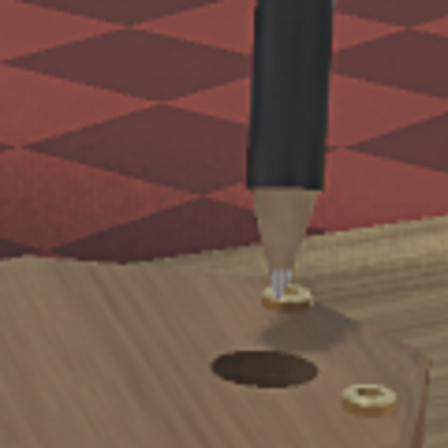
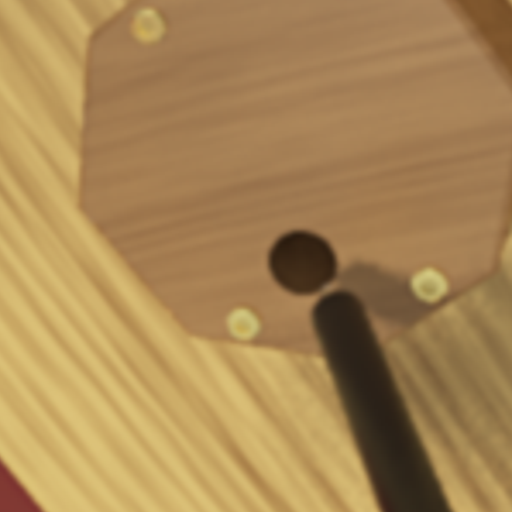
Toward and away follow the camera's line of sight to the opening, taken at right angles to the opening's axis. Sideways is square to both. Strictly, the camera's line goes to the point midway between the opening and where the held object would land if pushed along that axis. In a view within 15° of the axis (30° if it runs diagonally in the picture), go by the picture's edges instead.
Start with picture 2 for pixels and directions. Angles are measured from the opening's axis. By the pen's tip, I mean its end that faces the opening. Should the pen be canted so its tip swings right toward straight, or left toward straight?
Right
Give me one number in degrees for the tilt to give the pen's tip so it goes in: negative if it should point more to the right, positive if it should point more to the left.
-18°
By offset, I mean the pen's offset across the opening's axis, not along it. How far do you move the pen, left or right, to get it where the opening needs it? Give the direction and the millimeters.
5.2 mm left
